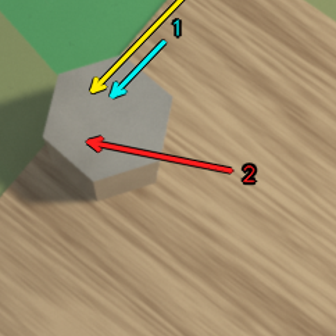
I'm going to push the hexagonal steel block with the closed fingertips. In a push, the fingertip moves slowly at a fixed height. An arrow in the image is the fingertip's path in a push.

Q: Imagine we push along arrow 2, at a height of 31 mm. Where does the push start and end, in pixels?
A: From [230, 170] to [89, 142]

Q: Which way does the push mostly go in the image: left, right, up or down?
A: left

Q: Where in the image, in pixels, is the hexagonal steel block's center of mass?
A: [109, 131]

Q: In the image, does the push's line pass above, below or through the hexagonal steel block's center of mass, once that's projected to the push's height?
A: Below it

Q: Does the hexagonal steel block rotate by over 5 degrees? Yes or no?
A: Yes
